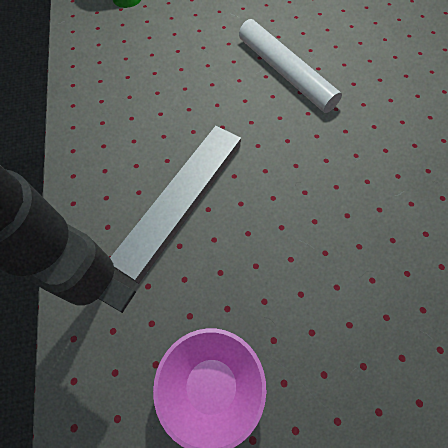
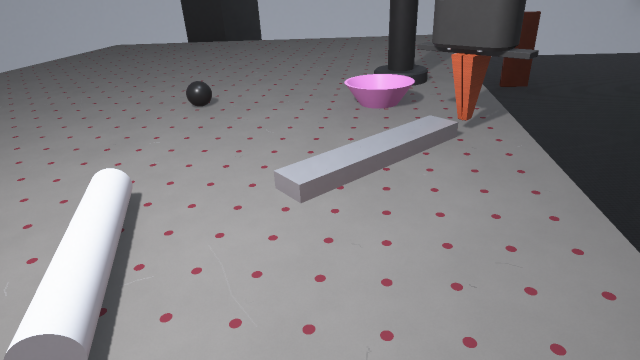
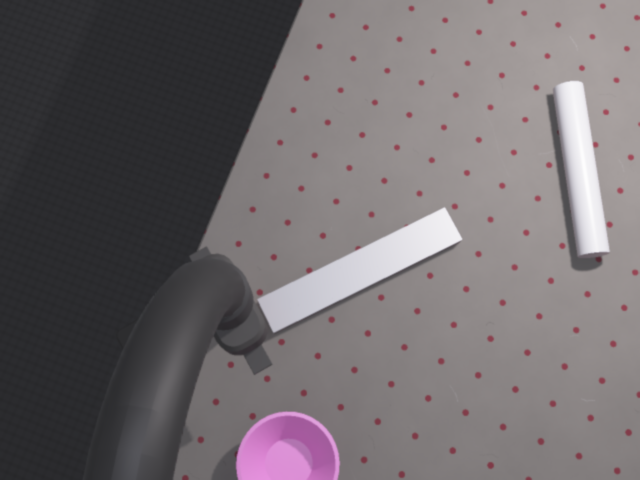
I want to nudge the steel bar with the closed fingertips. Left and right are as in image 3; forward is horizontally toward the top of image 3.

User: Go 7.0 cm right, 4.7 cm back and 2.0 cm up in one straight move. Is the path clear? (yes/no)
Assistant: yes
